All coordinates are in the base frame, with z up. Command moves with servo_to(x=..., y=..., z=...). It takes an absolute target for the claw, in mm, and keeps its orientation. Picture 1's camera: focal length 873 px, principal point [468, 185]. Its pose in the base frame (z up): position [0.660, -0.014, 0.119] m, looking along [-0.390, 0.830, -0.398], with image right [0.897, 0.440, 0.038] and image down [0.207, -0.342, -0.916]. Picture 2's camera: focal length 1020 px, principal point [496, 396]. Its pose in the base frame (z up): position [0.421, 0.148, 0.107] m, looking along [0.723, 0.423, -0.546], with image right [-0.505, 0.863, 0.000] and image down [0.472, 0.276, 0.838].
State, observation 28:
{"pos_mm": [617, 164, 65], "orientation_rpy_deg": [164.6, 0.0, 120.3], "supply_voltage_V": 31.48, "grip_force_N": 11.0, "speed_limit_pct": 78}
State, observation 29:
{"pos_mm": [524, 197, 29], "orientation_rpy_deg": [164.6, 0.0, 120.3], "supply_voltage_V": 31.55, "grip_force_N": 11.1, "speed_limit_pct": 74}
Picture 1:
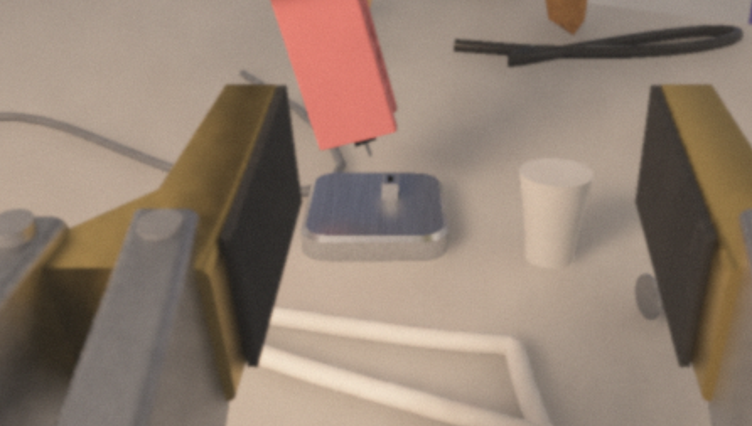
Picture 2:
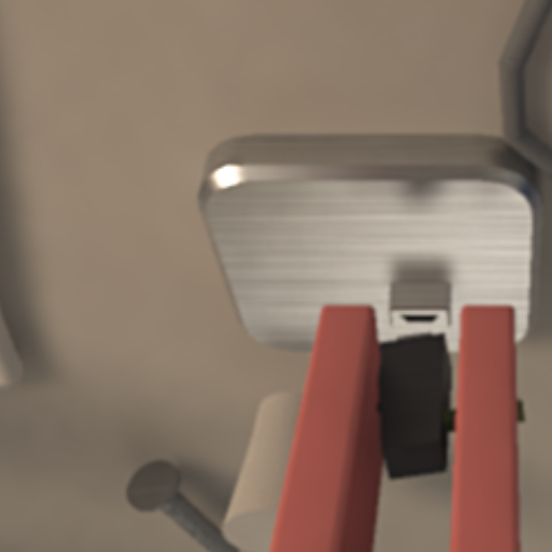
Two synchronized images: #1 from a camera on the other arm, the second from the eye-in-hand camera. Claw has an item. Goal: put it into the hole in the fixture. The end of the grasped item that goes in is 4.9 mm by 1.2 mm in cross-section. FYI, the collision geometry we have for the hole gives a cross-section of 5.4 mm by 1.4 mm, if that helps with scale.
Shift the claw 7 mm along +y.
servo_to(x=524, y=204, z=29)

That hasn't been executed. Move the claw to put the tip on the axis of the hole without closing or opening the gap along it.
servo_to(x=529, y=200, z=29)
